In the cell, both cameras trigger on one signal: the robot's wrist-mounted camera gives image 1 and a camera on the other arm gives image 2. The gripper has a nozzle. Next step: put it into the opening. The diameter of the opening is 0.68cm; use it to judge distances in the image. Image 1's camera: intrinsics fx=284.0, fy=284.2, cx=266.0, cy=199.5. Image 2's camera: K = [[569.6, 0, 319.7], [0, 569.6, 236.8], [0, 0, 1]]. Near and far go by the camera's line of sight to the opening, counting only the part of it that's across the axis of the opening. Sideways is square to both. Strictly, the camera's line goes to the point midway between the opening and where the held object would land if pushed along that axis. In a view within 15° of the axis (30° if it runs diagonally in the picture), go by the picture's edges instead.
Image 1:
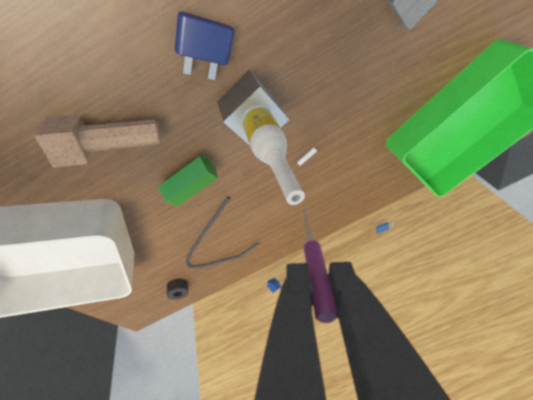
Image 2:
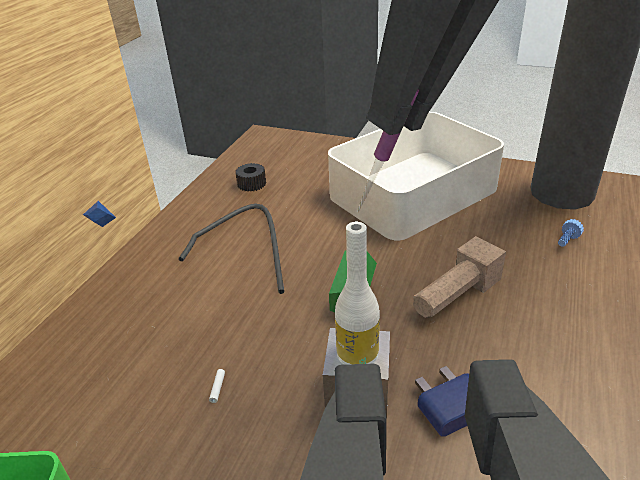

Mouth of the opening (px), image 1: [296, 198]
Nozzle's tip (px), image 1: [303, 208]
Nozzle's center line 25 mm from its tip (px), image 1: [308, 232]
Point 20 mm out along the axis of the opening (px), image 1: [306, 219]
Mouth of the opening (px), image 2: [356, 227]
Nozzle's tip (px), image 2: [357, 211]
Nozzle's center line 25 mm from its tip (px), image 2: [372, 176]
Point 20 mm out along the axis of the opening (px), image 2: [355, 199]
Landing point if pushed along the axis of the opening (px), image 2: [357, 229]
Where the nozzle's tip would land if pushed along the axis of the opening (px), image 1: [297, 195]
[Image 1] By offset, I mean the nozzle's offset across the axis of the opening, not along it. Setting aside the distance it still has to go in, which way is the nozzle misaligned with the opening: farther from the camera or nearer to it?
Nearer
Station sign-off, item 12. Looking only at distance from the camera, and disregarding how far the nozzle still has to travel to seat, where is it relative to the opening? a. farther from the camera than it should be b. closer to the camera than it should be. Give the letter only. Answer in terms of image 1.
b
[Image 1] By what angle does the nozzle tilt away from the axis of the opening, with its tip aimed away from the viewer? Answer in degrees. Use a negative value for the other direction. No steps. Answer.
19
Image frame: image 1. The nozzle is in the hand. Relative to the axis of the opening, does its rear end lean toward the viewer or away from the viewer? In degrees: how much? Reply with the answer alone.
19° toward
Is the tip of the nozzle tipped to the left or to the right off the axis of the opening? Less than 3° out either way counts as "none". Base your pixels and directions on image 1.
Right
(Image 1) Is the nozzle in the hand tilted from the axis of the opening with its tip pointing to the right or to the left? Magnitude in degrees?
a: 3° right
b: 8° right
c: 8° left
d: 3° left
b
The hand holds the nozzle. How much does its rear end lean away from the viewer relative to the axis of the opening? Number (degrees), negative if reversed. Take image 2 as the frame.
1
